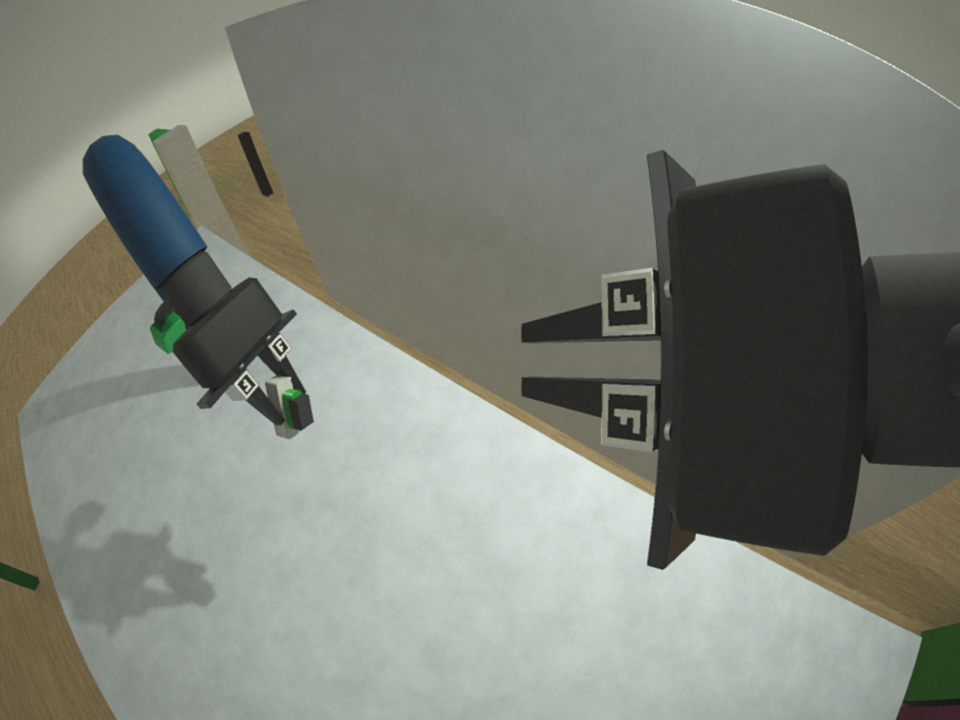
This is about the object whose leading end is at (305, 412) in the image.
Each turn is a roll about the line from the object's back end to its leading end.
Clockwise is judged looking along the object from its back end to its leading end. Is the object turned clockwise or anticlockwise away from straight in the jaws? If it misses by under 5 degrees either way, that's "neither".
Anticlockwise
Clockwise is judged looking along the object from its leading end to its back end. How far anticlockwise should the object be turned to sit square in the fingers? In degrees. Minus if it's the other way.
23
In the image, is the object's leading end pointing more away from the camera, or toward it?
Toward
